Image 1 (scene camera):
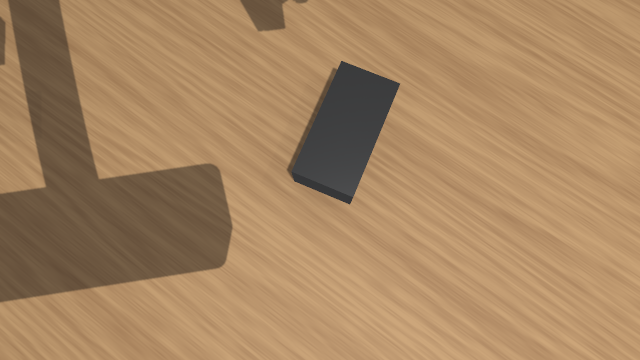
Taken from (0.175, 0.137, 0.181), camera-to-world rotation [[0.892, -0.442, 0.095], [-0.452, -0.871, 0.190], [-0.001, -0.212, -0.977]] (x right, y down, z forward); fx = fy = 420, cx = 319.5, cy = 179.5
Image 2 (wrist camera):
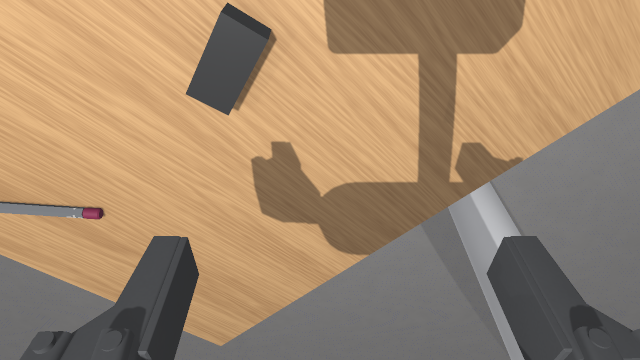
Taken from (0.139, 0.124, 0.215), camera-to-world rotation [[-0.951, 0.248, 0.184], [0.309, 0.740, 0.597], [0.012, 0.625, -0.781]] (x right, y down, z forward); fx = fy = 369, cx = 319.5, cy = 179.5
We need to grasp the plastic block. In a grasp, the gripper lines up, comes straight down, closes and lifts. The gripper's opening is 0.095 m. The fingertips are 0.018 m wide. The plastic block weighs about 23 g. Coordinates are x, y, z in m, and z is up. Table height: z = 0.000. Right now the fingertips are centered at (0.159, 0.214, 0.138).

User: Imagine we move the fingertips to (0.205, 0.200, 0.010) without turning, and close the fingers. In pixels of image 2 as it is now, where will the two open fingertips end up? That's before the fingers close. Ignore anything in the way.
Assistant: (167, 86) and (329, 87)

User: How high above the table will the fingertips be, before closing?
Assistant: 0.010 m

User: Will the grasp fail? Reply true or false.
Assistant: false

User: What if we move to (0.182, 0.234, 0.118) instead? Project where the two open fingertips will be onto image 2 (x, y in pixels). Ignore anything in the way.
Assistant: (180, 259) and (416, 259)

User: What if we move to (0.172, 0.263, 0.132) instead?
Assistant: (231, 323) and (459, 321)

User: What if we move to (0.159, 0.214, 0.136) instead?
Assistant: (196, 250) and (491, 250)

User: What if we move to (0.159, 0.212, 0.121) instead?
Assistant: (202, 212) and (475, 212)

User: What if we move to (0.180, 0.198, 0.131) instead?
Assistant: (114, 219) and (415, 219)

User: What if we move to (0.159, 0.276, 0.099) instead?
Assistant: (278, 271) and (467, 270)

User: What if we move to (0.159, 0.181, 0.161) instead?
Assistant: (88, 242) and (529, 242)
